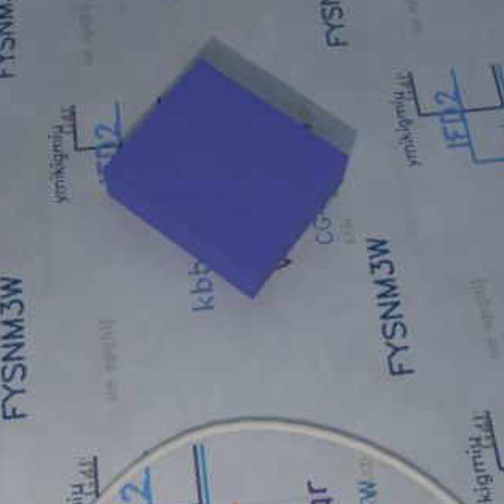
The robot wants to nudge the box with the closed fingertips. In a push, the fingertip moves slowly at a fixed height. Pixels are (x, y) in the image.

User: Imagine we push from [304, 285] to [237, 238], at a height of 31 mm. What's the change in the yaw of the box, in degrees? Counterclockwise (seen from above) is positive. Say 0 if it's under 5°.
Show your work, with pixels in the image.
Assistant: In the image, it goes mostly left.
The center of mass is at [225, 176]. Projected to the push's height, it's at [226, 166].
The push's line passes below the center of mass.
Pushing left, below the center of mass, turns it clockwise.
Answer: -17
